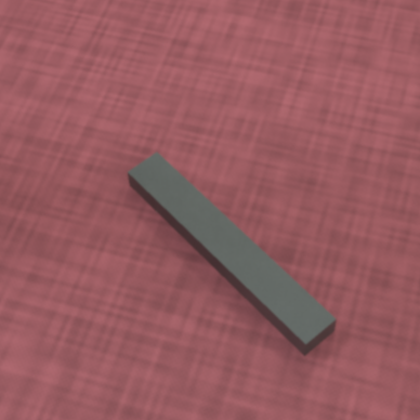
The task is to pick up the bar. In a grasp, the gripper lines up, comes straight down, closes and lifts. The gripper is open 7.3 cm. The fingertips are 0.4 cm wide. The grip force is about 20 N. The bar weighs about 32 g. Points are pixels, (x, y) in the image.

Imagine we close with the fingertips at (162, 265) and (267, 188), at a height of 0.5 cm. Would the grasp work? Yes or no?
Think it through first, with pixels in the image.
Way in: clear.
The fingers overlap it by 0.8 cm from their tips.
Width at the pads: 2.0 cm
Once gripped, the pads press on it head-on.
Weight: about 32 g
Center of mass: (226, 248), 1.5 cm horizontally from the middle of where it's gripped
The pads can hold that.
Answer: Yes
